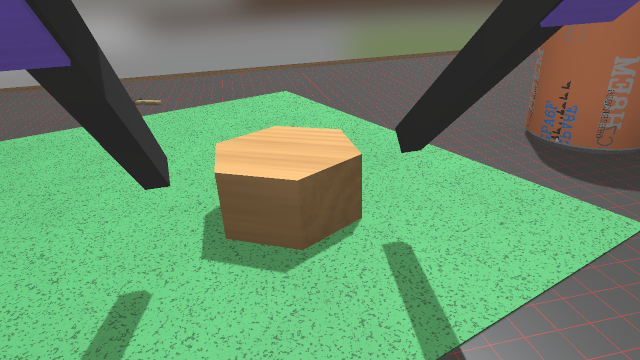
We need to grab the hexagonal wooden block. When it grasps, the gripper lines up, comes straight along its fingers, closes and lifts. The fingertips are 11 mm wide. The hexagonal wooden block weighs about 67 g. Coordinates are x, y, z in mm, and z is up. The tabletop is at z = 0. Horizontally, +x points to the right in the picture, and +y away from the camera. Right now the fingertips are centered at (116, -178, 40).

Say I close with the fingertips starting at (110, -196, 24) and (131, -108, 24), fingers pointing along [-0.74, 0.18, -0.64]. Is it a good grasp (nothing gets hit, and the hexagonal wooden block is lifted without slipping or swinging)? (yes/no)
yes
